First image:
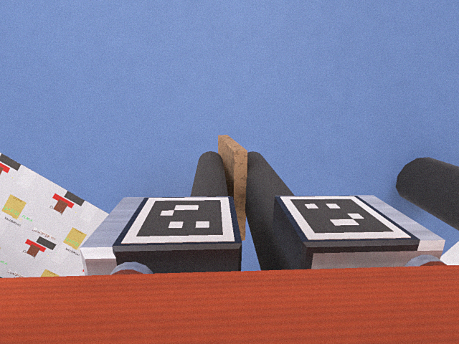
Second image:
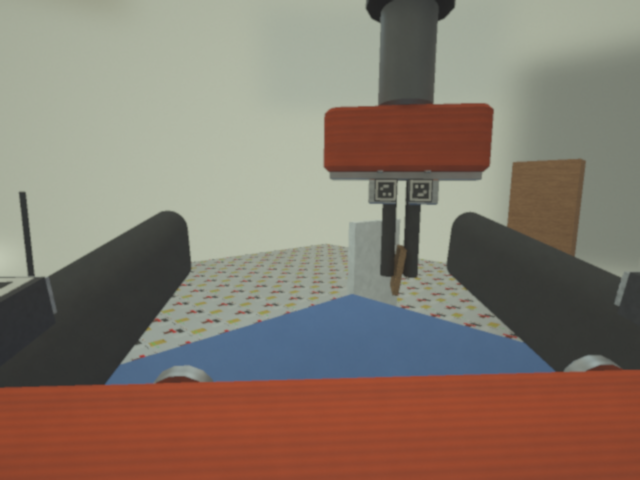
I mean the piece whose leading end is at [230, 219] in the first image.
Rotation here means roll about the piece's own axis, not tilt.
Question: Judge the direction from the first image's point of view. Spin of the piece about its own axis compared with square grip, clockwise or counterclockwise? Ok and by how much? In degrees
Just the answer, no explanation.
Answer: counterclockwise, 8°
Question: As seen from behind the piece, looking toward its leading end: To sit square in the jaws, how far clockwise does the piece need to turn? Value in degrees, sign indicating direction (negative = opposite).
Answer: +8
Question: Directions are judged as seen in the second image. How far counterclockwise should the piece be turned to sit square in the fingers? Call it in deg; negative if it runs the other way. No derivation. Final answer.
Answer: +8
